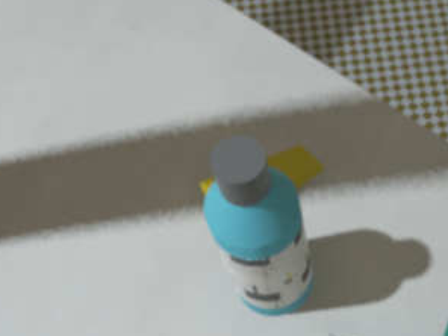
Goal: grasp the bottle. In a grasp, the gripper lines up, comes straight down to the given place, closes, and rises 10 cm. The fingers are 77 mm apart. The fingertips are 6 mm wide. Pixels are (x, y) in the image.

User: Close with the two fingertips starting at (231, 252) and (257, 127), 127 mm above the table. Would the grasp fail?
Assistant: No
